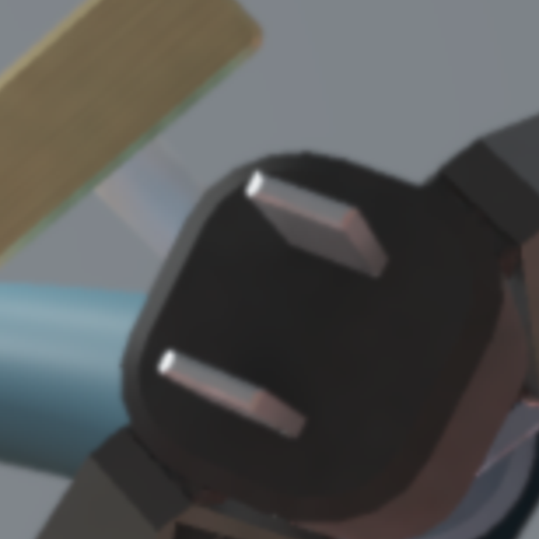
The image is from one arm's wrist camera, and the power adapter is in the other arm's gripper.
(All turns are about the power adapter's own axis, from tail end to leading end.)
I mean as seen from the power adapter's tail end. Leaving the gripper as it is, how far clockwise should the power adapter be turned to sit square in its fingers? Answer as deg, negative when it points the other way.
-24

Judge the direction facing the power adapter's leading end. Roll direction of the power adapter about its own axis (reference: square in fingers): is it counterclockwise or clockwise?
counterclockwise
